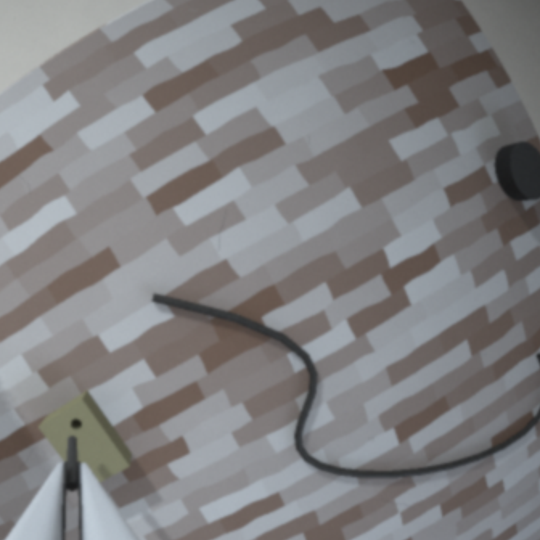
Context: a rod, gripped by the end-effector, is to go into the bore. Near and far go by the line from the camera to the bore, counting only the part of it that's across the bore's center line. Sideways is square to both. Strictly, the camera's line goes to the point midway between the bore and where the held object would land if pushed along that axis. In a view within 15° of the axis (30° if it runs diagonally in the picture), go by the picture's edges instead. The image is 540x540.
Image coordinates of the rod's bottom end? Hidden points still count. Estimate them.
x=72, y=440

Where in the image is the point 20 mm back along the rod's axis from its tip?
x=72, y=458

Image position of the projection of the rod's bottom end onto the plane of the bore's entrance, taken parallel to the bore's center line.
x=76, y=431

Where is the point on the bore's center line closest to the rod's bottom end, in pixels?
x=72, y=432

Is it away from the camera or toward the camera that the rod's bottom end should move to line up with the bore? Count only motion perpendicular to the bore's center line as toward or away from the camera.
Toward

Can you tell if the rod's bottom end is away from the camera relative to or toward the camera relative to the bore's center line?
Away

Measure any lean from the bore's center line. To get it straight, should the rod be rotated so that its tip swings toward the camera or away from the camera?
Toward the camera

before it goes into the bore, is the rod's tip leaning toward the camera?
no
